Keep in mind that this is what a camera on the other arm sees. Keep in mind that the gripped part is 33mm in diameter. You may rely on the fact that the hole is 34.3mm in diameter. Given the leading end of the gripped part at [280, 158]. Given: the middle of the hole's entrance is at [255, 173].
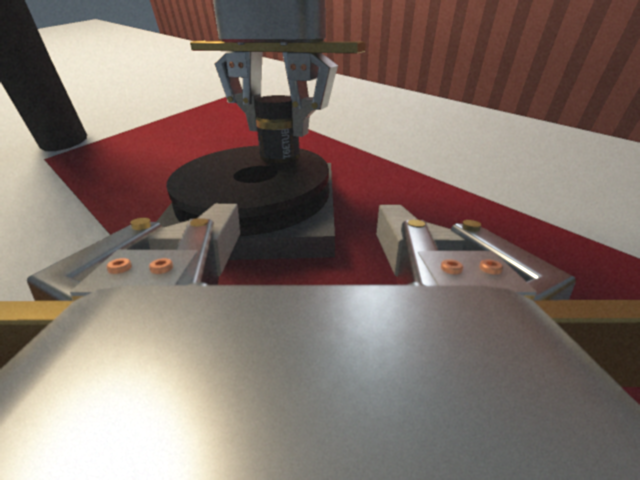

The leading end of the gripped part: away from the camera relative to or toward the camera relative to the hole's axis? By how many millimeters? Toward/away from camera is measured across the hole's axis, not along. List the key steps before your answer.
Leading end at [280, 158], hole at [255, 173]
Gap along the axis ≈ 2.8 mm
Pushed straight in, it lands at [280, 161]
Its miss has a component of 9.6 px away from the camera
Scale that way ≈ 0.46 px/mm
Offset = 9.6 / 0.46 = 20.9 mm
So: Away, 20.9 mm
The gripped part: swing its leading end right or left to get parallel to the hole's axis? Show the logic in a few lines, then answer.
Leading end at [280, 158]
30 mm back along its center line: [277, 121]
If it were straight, that would be at [276, 121]
The difference has a component of 1.0 px right
At about 1.27 px/mm, that's 1.0 / 1.27 = 0.8 mm
Its rear end leans asin(0.8 / 30) = 2° that way, so its leading end points left
So: Right
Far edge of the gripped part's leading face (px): [279, 153]
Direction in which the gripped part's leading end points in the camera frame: [0.01, 0.84, 0.54]
